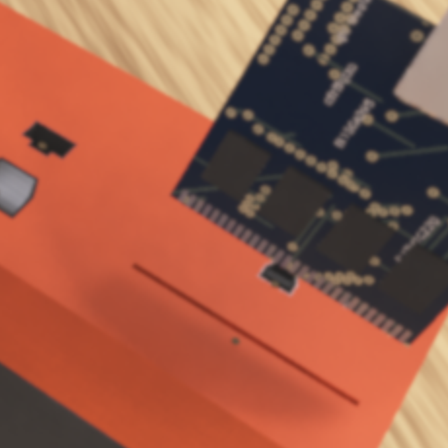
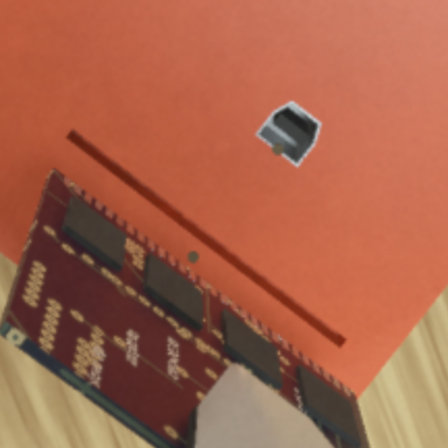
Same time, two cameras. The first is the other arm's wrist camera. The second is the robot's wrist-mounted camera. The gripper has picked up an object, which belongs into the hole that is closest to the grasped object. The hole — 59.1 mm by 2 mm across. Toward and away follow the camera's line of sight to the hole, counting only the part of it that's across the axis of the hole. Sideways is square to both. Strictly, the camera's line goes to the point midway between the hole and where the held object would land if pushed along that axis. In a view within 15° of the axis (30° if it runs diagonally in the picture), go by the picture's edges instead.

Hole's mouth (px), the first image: (241,332)
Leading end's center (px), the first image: (285,267)
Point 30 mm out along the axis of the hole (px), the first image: (297,249)
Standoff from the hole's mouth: 24 mm
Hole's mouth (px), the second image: (207,239)
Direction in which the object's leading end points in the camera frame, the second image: [-0.07, -0.04, 1.00]
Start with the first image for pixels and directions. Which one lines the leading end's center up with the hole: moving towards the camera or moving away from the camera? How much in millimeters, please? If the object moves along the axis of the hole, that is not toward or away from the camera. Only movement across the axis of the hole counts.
0 mm
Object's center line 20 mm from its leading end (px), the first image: (332,206)
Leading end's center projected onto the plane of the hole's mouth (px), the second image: (207,238)
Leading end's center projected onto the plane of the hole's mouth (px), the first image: (242,331)
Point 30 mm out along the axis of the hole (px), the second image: (200,299)
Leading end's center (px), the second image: (202,284)
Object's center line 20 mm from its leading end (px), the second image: (205,333)
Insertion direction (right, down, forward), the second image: [-0.02, -0.03, 1.00]
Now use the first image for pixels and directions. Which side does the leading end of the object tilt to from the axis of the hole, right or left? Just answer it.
Left
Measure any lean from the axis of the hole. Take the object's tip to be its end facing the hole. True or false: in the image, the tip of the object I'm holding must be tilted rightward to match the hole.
True
